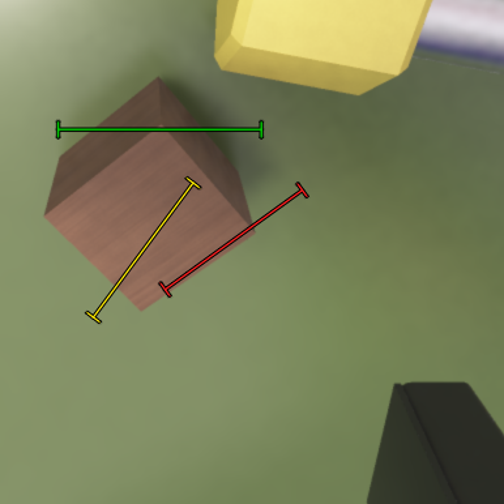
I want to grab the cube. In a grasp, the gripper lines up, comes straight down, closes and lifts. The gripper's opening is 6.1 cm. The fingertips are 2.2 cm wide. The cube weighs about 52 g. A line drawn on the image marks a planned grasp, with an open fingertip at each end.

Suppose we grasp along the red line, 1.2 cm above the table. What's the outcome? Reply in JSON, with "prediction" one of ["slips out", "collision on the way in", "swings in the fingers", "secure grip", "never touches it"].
{"prediction": "never touches it"}
